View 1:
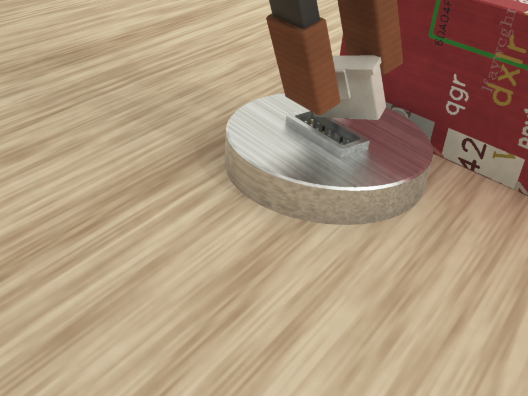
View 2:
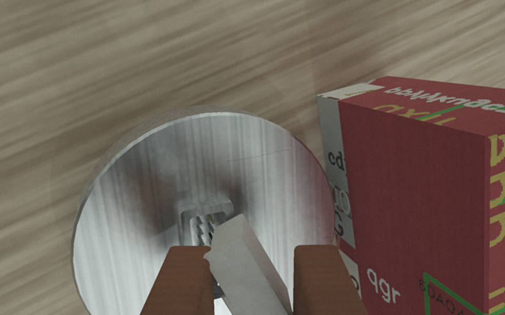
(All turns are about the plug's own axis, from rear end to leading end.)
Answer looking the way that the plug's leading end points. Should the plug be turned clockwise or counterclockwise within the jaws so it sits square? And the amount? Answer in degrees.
Clockwise, 29°
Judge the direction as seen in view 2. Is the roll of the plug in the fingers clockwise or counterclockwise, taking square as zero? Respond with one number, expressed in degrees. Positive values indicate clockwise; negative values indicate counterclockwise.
-29
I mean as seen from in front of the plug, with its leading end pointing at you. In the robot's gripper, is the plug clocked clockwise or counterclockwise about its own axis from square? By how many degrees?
Clockwise, 29°
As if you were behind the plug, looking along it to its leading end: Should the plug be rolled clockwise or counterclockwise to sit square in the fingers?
Clockwise
